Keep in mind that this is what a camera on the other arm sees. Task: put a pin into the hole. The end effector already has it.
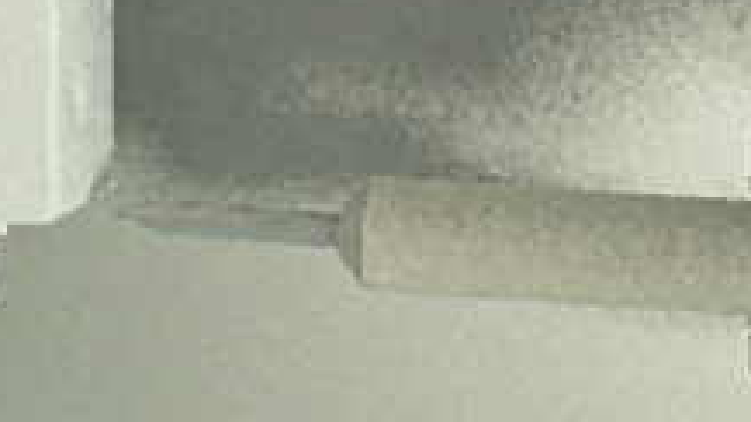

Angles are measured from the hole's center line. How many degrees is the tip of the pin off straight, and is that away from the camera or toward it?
7°, away from the camera

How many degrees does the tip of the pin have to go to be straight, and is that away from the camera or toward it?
7°, toward the camera

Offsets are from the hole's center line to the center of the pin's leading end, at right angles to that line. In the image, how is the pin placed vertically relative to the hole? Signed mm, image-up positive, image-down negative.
-8.0 mm

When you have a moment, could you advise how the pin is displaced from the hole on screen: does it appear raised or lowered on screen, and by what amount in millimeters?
Lowered, 8.0 mm

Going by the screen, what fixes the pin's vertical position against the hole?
Bring it higher

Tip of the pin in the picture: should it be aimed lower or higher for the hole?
lower

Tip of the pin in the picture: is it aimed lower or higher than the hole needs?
higher

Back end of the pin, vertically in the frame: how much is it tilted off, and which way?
4°, down
